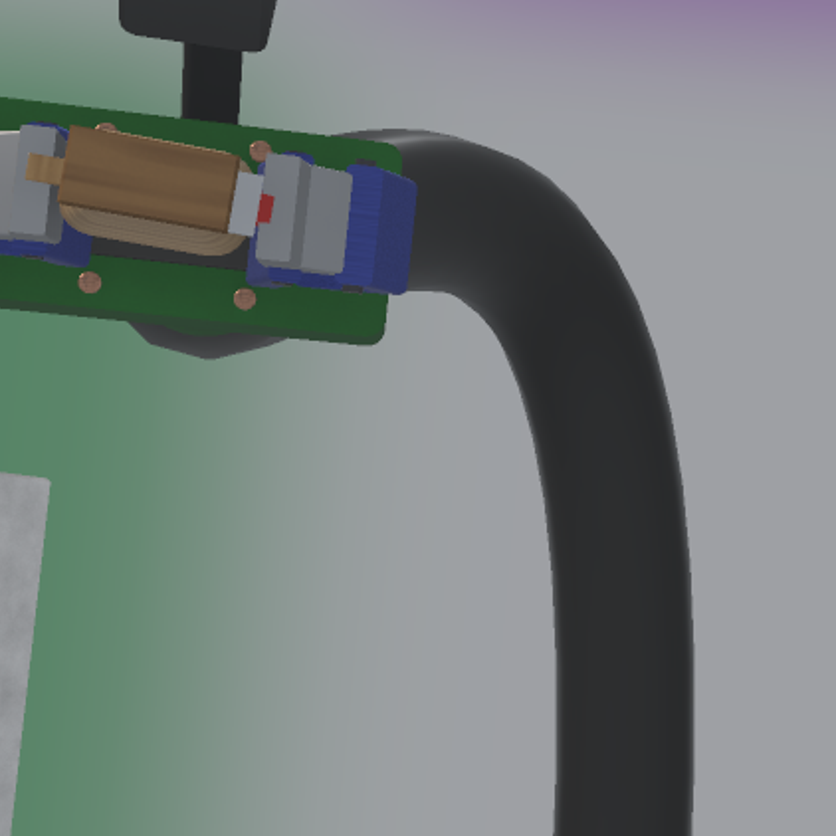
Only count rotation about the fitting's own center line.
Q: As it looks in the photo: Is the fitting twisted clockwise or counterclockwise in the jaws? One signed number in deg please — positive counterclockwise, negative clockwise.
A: -4
